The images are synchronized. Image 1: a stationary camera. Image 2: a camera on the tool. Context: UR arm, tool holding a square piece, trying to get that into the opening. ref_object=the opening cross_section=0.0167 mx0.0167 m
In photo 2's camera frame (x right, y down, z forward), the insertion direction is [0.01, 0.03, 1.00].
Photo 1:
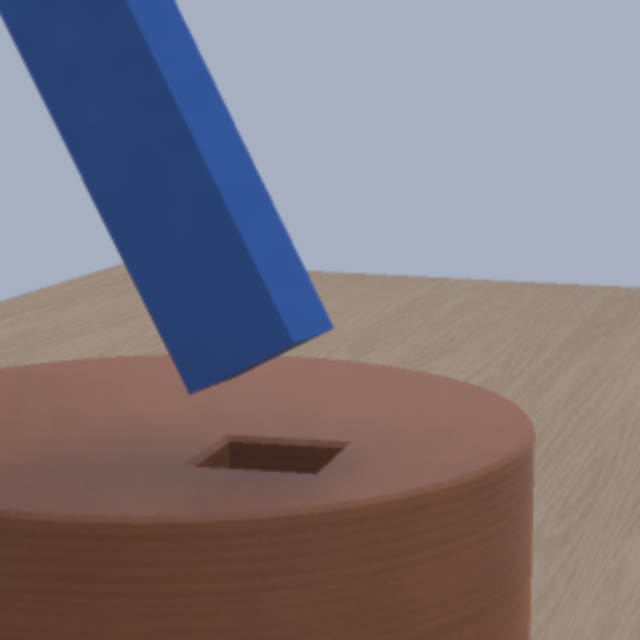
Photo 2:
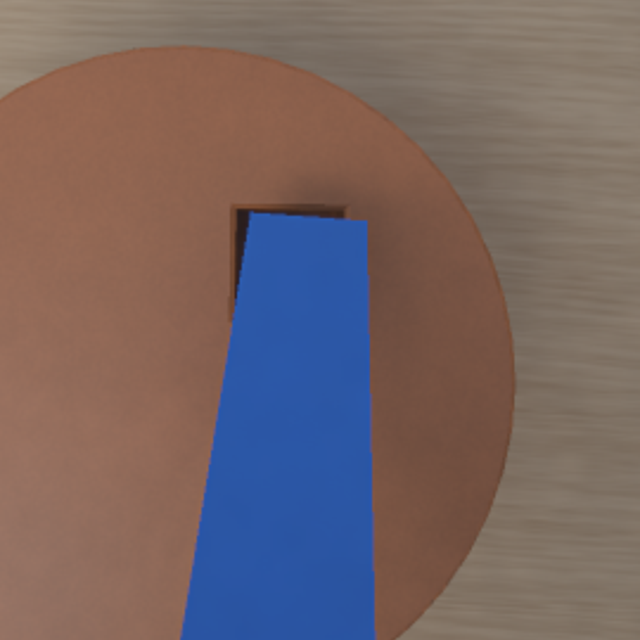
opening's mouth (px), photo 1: [269, 453]
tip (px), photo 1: [263, 361]
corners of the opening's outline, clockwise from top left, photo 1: [189, 464], [229, 436], [344, 442], [312, 472]
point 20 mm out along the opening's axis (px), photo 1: [266, 306]
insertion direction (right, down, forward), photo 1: [-0.02, 0.96, 0.28]
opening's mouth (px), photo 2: [289, 263]
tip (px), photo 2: [305, 267]
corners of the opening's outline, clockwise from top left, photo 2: [235, 208], [344, 209], [343, 319], [234, 317]
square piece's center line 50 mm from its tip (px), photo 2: [287, 503]
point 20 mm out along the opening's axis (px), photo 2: [294, 268]
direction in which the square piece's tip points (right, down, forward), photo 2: [0.09, -0.44, 0.89]
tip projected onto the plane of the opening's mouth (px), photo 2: [300, 263]
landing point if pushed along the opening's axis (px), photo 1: [265, 456]
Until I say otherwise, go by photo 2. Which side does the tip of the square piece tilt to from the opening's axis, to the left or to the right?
right
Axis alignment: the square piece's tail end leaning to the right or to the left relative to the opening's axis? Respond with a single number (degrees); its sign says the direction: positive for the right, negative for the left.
-5
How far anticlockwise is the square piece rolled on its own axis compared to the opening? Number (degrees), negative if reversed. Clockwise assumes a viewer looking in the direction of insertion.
-3
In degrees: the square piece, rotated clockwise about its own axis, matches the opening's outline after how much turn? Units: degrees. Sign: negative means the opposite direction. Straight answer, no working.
-3
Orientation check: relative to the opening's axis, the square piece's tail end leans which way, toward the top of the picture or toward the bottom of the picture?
down
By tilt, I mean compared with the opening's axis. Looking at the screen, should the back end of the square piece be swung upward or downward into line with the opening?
upward
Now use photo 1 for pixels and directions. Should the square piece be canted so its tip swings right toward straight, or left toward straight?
Left
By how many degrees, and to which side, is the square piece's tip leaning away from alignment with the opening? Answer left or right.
25 degrees, right
